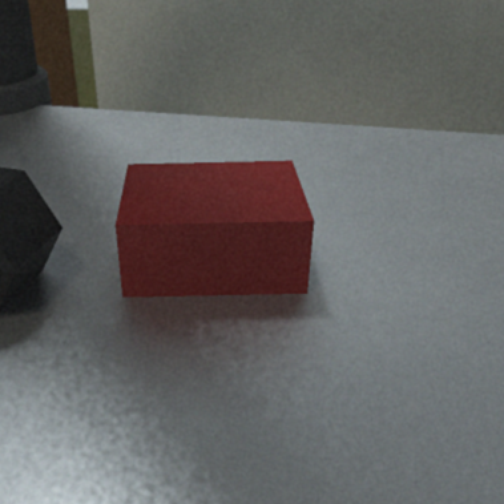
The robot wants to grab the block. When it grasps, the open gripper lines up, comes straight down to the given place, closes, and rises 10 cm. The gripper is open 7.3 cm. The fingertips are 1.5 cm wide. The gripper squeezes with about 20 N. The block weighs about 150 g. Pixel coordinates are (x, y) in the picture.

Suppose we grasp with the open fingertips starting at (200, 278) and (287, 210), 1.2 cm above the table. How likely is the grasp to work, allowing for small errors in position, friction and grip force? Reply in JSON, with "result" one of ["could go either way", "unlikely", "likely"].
{"result": "unlikely"}
